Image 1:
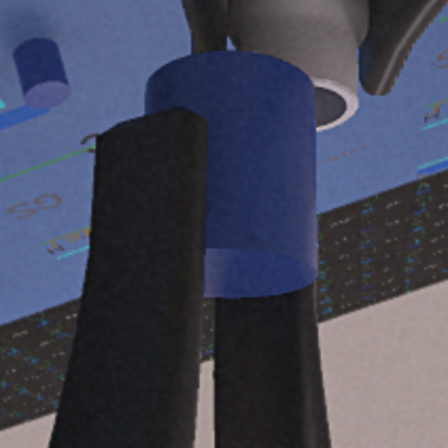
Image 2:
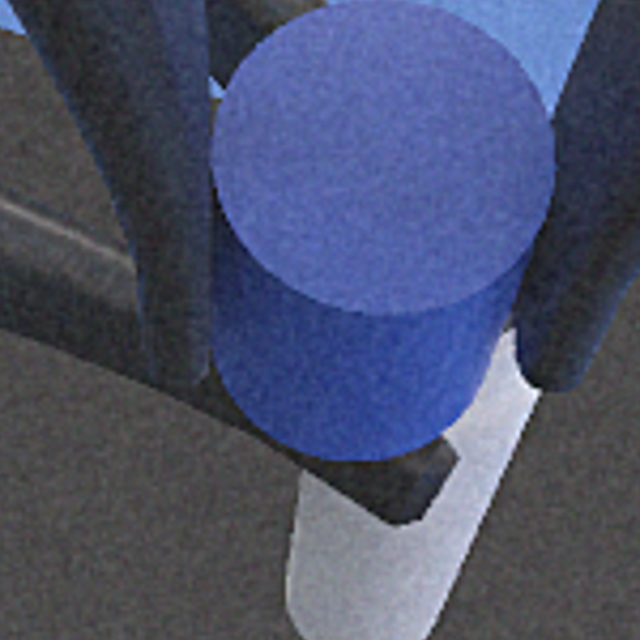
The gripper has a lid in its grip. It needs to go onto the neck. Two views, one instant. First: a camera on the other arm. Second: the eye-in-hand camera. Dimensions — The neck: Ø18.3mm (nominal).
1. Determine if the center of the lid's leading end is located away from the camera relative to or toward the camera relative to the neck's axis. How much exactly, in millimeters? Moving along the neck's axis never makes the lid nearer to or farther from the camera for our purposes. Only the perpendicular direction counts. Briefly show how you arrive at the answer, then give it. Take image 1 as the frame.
Image 1: leading end at (229, 93), neck at (297, 108)
Image 2: leading end at (351, 328), neck at (459, 266)
Let g be the gap along the axis, d the offset away from image 1's camera, and s the offset to the right in image 1
s ≈ -10.2 mm
In image 1 it looks -2.5 mm out along the axis: 0.89 g + 0.45 d + 0.02 s = -2.5
In image 2 it looks -7.5 mm across the axis (right is positive): 0.97 d + 0.23 s = -7.5
Solving: g = 0.1 mm, d = -5.3 mm
Answer: 5.3 mm toward

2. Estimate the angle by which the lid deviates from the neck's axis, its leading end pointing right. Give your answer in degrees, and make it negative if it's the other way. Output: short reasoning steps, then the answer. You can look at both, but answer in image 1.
Leading end at (229, 93)
20 mm back along its center line: (227, 221)
If it were straight, that would be at (227, 221)
The difference has a component of 0.0 px right
At about 7.06 px/mm, that's 0.0 / 7.06 = 0.0 mm
Its tail end leans asin(0.0 / 20) = 0° that way
Answer: 0

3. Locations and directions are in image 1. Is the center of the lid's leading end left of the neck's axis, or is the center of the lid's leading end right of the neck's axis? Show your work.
Leading end at (229, 93), neck at (297, 108)
Gap along the axis ≈ 0.1 mm
Pushed straight on, it lands at (230, 92)
Its miss has a component of 67.8 px left
Scale that way ≈ 6.66 px/mm
Offset = 67.8 / 6.66 = 10.2 mm
Answer: left
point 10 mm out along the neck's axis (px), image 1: (297, 169)
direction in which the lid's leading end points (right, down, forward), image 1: [0.02, -0.96, 0.27]
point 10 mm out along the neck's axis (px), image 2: (476, 207)
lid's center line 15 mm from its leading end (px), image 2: (367, 243)
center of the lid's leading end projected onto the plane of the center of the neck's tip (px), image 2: (351, 329)
